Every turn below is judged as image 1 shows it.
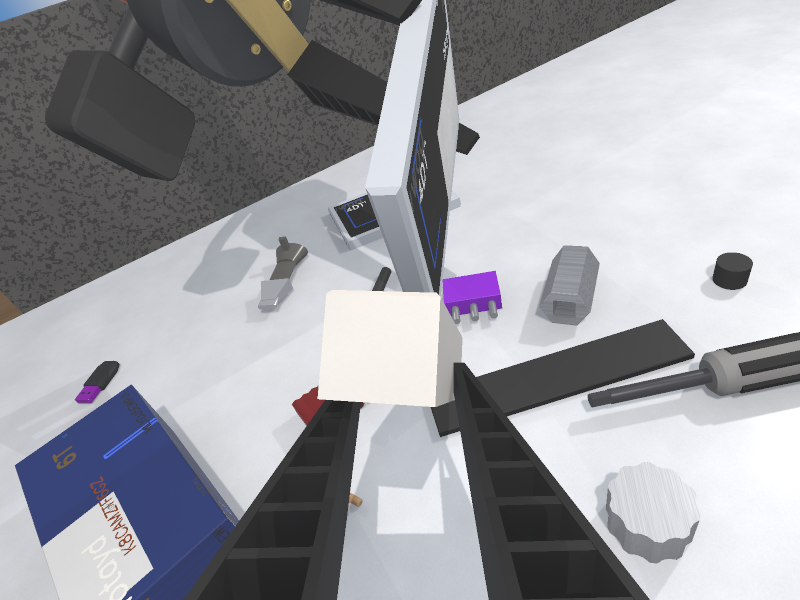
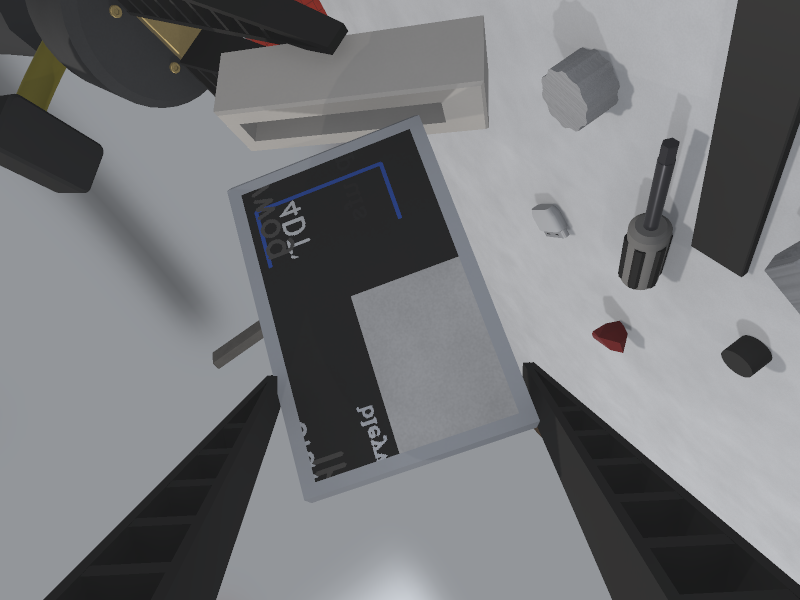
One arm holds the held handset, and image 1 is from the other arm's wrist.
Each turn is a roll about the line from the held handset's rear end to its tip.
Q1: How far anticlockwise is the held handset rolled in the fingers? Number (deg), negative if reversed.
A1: -9
